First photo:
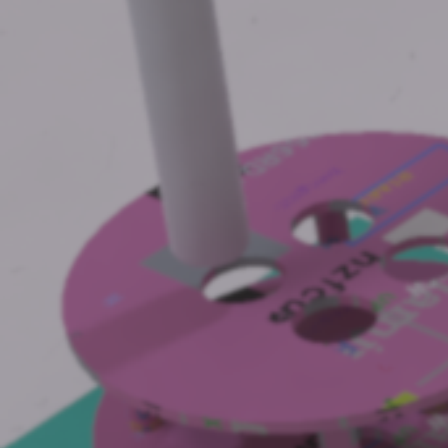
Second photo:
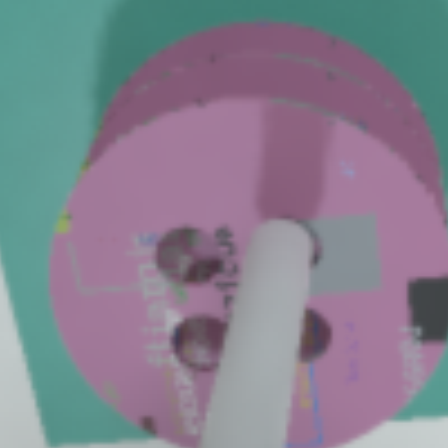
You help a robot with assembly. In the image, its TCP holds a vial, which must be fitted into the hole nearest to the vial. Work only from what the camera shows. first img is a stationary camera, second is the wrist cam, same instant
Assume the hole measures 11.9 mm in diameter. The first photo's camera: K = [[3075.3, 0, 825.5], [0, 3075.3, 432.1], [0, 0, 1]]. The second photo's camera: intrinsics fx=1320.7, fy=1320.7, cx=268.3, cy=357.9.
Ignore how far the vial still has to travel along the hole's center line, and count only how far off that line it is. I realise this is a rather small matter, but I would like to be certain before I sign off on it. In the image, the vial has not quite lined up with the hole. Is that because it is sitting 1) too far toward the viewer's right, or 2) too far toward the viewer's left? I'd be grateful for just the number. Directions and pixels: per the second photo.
2
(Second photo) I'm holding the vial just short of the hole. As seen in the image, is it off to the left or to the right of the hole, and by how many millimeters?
To the left, 1.1 mm
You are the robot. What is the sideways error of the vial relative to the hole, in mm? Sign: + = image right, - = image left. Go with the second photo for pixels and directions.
-1.1 mm
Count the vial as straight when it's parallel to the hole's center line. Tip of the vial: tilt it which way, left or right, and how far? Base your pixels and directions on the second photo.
3° to the left
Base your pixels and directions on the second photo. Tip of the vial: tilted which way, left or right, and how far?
3° to the right
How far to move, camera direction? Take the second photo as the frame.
4.4 mm away from the camera.
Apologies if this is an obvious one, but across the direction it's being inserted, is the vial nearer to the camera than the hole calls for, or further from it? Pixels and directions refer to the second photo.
nearer
